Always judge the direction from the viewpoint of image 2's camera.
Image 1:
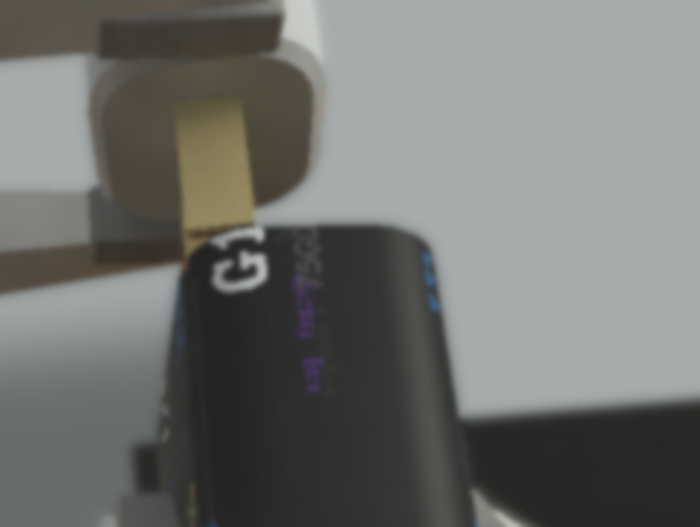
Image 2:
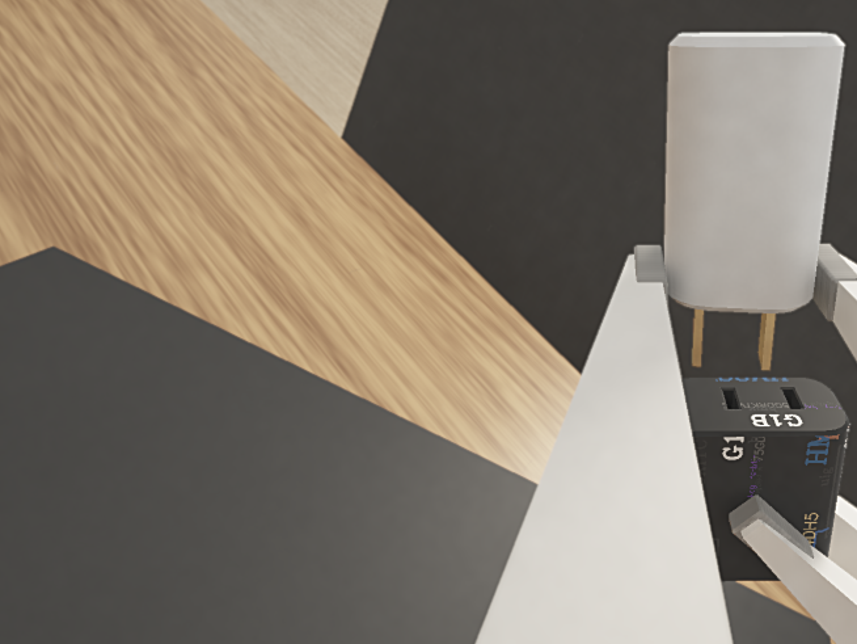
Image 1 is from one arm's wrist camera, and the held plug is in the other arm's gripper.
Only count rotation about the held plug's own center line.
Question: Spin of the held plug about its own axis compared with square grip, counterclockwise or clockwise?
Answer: clockwise
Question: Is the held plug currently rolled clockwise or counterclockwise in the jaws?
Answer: clockwise
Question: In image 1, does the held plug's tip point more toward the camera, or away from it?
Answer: toward
